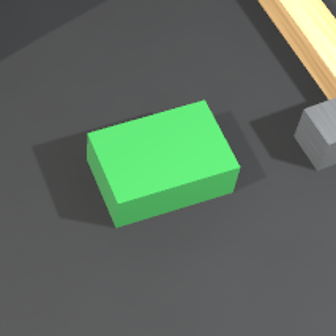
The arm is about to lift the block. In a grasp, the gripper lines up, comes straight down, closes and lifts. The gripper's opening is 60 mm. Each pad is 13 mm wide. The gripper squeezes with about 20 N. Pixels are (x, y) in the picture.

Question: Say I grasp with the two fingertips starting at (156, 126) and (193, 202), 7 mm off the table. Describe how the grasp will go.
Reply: It's held firmly, and lifts cleanly.
